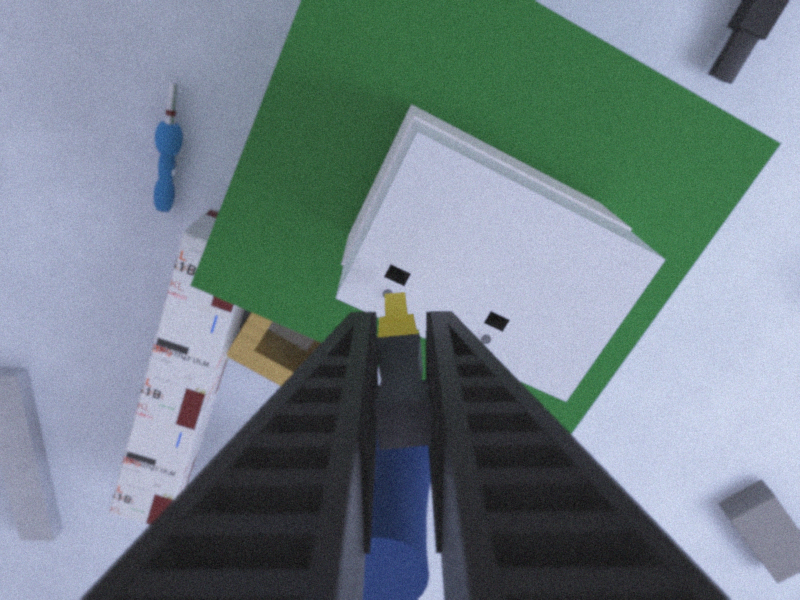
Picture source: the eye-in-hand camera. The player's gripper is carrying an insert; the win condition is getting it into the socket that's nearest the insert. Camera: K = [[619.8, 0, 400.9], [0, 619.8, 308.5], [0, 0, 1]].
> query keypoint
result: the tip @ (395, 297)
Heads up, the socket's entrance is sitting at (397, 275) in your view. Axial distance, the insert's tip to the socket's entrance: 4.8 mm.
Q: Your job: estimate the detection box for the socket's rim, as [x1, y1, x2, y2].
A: [383, 263, 411, 286]
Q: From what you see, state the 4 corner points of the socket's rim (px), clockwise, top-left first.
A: (390, 263), (411, 273), (404, 286), (383, 277)
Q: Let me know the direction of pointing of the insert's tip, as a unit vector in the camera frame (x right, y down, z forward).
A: [-0.03, -0.35, 0.94]
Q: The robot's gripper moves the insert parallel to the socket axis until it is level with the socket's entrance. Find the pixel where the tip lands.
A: (395, 288)
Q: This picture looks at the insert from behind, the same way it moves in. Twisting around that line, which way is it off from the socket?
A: Counterclockwise.
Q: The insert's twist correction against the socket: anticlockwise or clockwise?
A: The twist correction is clockwise.
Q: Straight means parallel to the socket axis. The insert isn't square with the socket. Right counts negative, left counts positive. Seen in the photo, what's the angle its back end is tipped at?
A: -2°
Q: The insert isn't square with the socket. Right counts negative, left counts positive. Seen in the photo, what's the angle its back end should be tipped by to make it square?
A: 2°
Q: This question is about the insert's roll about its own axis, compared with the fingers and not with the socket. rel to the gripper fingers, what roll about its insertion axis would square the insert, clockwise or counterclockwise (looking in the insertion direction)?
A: clockwise
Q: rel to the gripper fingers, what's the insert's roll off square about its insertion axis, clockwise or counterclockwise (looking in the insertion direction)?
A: counterclockwise
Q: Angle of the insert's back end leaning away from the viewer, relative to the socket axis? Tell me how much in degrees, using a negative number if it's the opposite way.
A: -3
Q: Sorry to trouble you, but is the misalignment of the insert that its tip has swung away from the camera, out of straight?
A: Yes
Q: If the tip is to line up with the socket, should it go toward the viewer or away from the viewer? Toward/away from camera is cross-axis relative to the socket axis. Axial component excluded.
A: Toward
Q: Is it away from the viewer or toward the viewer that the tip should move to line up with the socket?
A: Toward
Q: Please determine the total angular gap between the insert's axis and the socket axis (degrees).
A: 3
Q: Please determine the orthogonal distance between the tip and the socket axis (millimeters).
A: 3
